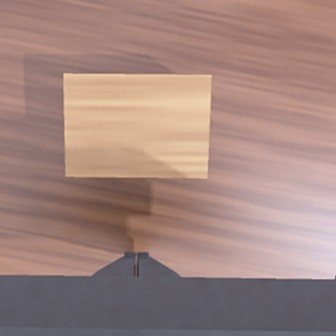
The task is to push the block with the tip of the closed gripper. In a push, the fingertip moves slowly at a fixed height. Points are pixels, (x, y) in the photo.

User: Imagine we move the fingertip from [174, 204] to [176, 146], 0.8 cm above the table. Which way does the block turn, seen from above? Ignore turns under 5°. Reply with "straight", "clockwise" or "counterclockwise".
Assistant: counterclockwise
